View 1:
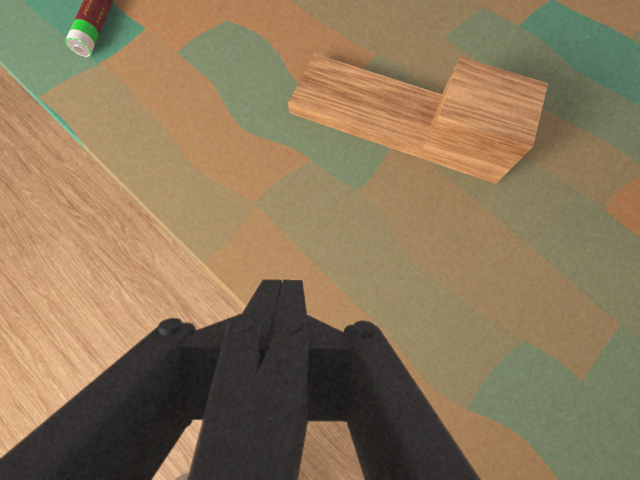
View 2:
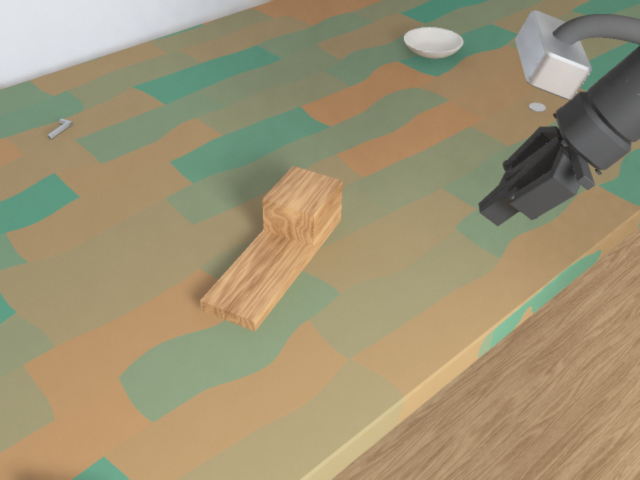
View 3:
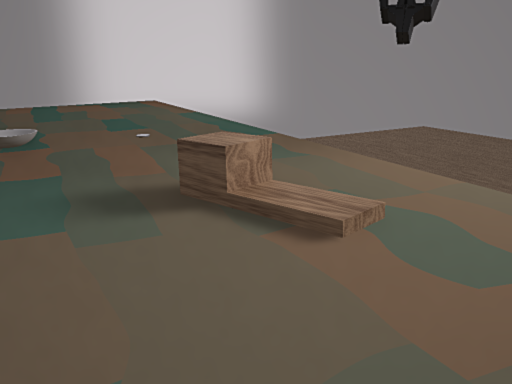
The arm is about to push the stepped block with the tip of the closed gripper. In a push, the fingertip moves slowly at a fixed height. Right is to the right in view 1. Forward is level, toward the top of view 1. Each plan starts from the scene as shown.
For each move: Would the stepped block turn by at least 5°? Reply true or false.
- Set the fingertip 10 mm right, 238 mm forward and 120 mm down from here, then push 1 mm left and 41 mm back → true
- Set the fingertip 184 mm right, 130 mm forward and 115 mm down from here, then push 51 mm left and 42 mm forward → true
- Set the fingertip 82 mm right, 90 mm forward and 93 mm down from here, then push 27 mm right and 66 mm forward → true
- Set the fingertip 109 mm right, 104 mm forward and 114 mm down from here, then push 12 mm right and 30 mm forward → true
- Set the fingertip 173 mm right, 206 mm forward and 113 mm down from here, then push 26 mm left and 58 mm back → true
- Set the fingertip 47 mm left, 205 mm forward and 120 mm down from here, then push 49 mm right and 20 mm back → false
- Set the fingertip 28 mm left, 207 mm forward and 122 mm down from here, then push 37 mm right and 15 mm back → false
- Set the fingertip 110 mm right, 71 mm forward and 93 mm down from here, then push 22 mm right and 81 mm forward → true
